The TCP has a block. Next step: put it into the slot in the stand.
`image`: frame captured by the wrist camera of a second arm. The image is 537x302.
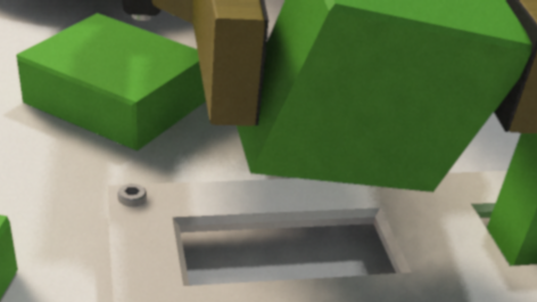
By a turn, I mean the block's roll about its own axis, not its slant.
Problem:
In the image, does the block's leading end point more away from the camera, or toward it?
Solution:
Away
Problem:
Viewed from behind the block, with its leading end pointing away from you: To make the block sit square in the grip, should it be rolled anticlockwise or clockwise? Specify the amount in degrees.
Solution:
Clockwise, 9°
